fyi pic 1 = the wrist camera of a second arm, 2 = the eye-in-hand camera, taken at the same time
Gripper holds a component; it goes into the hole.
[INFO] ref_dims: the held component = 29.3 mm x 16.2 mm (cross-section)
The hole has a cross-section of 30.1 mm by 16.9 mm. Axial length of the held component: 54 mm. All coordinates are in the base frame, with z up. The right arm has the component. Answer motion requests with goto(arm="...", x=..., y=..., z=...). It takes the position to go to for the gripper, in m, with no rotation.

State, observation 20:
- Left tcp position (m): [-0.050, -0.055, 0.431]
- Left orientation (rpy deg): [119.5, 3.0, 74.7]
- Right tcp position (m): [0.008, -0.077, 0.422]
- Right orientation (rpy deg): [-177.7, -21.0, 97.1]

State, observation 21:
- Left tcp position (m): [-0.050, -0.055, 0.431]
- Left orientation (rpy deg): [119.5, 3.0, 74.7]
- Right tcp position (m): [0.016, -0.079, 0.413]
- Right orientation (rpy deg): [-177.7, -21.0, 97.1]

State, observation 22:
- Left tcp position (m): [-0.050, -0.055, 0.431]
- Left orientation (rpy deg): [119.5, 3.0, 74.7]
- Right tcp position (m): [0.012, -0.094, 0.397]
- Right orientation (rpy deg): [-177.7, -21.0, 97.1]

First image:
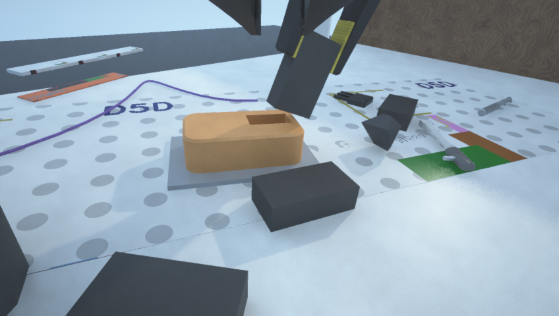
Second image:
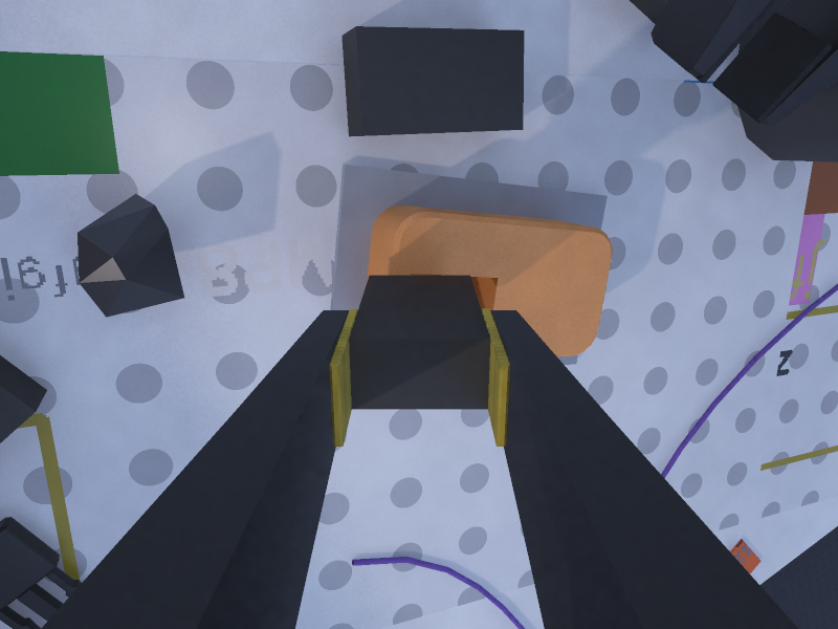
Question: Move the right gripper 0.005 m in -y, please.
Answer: goto(arm="right", x=0.012, y=-0.099, z=0.397)
